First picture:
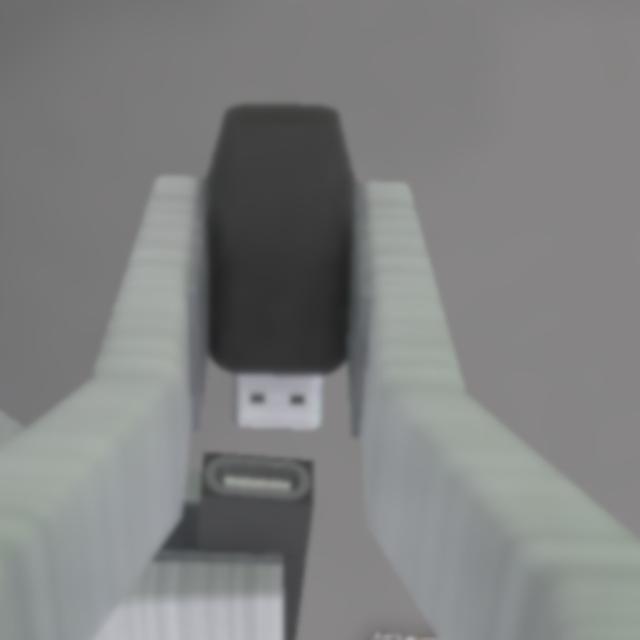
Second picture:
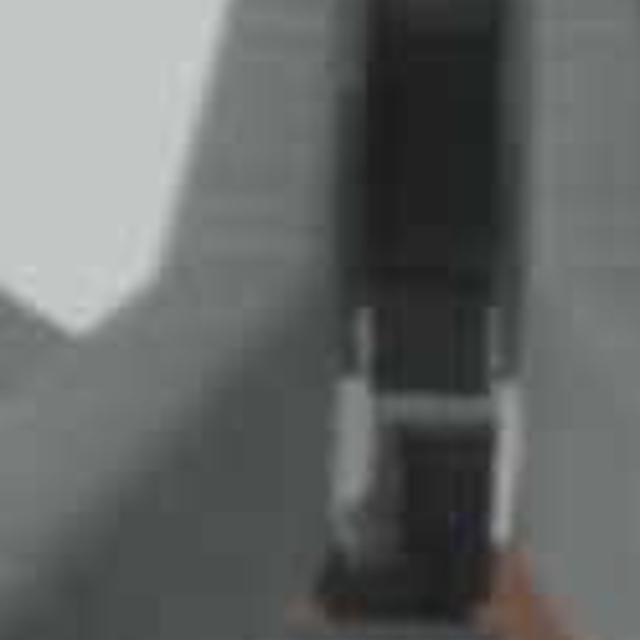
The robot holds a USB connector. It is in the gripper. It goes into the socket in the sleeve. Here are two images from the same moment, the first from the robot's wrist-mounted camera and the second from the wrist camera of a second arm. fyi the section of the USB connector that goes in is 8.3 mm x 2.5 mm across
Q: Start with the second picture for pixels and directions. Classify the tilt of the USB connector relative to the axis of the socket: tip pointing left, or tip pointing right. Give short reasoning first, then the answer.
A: Tip at (353,439)
10 mm back along its center line: (388,562)
If it were straight, that would be at (354,554)
The difference has a component of 34.3 px right
At about 18.55 px/mm, that's 34.3 / 18.55 = 1.8 mm
Its tail end leans asin(1.8 / 10) = 10° that way, so its tip points left
Answer: Left

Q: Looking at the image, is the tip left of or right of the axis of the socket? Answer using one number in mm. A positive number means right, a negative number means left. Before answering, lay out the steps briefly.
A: Tip at (353,439), socket at (430,301)
Gap along the axis ≈ 12.3 mm
Pushed straight in, it lands at (351,280)
Its miss has a component of 79.7 px left
Scale that way ≈ 20.79 px/mm
Offset = 79.7 / 20.79 = 3.8 mm
Answer: -3.8

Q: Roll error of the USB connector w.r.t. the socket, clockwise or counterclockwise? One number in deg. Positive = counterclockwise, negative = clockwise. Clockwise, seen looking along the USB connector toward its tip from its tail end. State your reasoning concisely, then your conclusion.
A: Across its tip, its midline runs from (329,441) to (376,436)
Matched to the socket, that would run from (329,441) to (376,436)
So it's rolled about 0°
Answer: 0

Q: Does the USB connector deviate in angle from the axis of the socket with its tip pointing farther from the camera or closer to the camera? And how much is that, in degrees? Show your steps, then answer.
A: Tip at (353,439)
10 mm back along its center line: (388,562)
If it were straight, that would be at (354,554)
The difference has a component of 10.5 px closer to the camera
At about 16.02 px/mm, that's 10.5 / 16.02 = 0.7 mm
Its tail end leans asin(0.7 / 10) = 4° that way, so its tip points farther from the camera
Answer: 4 degrees farther

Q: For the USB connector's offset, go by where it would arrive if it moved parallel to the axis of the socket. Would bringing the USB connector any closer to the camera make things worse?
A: No

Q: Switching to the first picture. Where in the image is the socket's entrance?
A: (257,477)

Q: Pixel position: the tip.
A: (277,421)

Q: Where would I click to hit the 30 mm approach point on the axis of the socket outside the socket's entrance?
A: (279,245)

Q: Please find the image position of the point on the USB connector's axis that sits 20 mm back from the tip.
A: (279,229)

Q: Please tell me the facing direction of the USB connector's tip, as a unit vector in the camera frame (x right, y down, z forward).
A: [0.01, 0.94, 0.35]

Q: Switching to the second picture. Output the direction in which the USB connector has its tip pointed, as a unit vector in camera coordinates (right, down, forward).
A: [-0.19, -0.82, -0.54]

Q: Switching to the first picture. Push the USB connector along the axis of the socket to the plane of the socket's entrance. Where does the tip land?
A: (268,509)

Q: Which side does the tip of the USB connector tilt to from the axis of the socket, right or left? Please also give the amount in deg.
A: 4 degrees right

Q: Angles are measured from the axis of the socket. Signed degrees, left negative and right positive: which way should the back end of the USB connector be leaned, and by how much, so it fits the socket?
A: +4°
